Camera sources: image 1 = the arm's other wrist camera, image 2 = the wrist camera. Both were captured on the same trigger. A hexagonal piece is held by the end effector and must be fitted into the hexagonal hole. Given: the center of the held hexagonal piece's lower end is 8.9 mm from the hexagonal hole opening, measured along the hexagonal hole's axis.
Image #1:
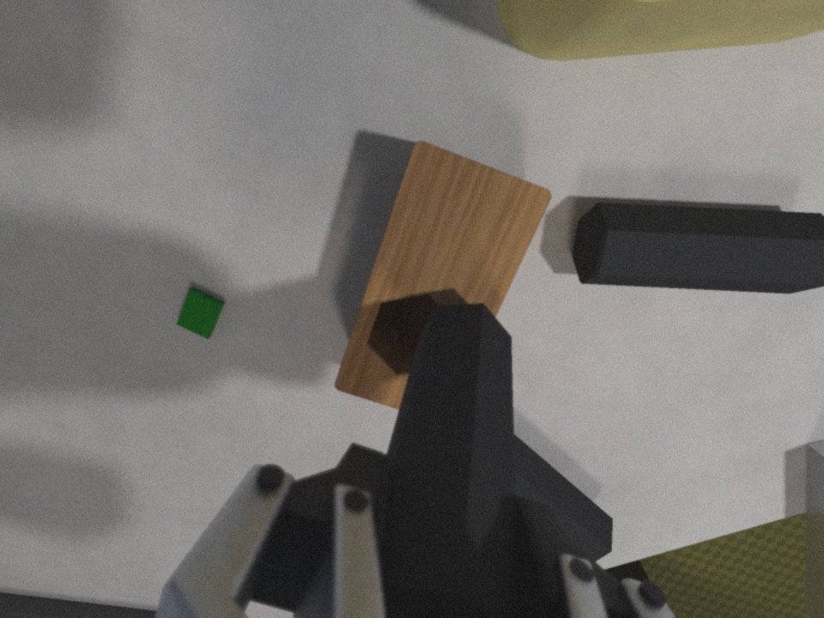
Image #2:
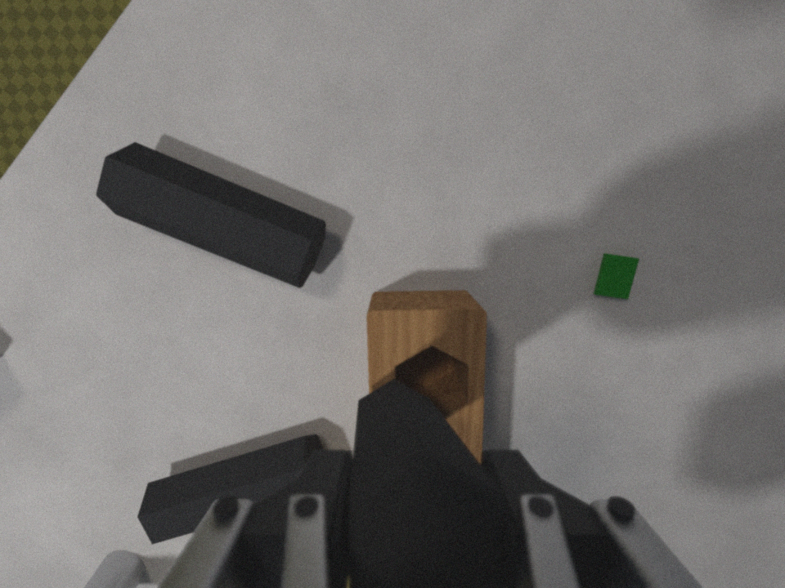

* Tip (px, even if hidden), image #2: (393, 419)
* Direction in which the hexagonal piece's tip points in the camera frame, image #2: [-0.07, 0.06, 1.00]
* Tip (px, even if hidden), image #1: (463, 336)
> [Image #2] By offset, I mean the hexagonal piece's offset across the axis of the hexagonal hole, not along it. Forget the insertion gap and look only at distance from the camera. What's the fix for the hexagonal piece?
Move it toward the camera.
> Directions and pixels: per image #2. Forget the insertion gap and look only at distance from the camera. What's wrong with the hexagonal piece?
Too far from the camera.
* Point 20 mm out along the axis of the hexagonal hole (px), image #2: (437, 409)
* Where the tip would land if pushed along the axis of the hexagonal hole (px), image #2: (393, 408)
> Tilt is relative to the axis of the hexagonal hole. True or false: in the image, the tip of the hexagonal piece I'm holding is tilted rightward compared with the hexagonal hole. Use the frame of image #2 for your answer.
False
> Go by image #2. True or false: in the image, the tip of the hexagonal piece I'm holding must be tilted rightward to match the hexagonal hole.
True
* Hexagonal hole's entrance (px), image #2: (431, 386)
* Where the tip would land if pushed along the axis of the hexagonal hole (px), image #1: (461, 326)
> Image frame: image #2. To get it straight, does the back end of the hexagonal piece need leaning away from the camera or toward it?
Away from the camera
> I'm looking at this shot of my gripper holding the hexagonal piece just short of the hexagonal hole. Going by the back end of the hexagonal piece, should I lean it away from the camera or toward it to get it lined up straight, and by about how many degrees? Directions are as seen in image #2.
Away from the camera, 15°
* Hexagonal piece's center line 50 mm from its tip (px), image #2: (406, 464)
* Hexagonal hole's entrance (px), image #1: (412, 336)
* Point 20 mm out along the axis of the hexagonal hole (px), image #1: (410, 360)
